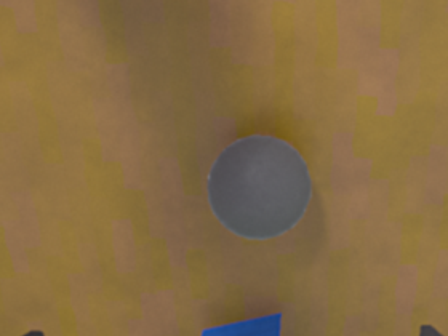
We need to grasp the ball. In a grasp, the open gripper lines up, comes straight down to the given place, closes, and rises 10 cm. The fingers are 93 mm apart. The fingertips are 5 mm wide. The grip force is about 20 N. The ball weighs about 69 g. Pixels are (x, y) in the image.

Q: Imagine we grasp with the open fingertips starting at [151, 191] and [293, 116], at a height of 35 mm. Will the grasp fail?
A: Yes
